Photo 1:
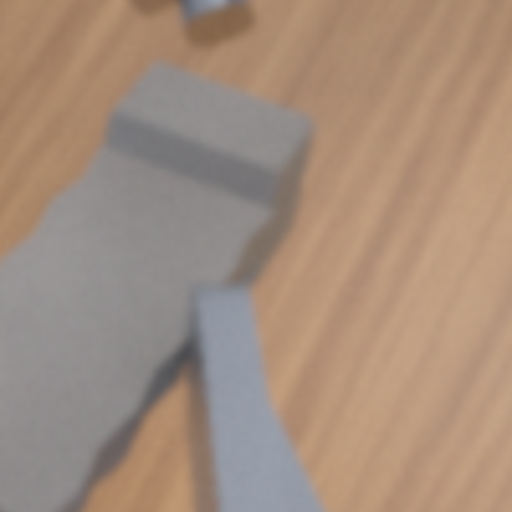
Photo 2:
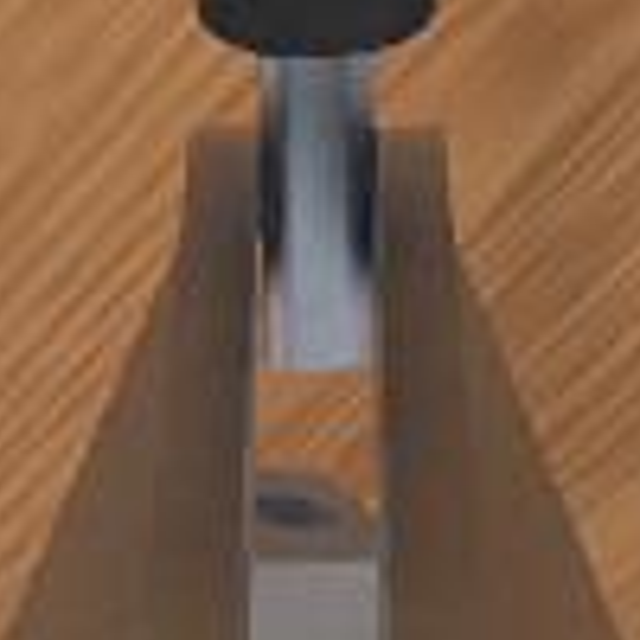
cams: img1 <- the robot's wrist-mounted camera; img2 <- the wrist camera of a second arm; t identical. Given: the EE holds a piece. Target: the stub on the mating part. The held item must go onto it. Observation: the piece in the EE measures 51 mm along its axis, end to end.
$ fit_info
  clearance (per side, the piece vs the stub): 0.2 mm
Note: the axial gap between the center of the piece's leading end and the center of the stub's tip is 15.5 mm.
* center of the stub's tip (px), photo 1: (219, 25)
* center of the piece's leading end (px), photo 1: (224, 146)
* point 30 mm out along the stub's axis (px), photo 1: (251, 238)
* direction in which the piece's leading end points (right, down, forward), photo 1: [0.47, -0.45, 0.76]
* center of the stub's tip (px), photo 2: (317, 349)
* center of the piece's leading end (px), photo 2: (292, 512)
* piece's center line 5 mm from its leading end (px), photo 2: (266, 573)
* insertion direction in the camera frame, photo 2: [-0.02, -0.90, -0.44]
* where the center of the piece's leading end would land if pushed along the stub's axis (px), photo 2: (290, 336)
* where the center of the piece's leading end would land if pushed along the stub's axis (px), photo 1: (209, 43)

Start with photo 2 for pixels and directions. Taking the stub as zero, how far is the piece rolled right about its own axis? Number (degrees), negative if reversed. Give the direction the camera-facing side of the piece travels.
+31

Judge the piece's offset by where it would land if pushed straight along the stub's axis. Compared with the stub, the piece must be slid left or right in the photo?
Right

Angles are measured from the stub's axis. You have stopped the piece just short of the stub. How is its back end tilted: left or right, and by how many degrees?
Left, 21°

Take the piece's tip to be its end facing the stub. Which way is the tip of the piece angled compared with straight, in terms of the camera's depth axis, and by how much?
Away from the camera, 19°

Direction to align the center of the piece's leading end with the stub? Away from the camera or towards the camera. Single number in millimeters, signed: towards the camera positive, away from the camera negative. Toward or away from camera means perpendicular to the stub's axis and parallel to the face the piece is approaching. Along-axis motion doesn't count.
+1

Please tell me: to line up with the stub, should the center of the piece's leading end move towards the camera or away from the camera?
towards

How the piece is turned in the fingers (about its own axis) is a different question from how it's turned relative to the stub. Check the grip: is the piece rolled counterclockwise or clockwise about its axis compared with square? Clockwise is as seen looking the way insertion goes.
clockwise

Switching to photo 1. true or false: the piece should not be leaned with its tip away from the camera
true
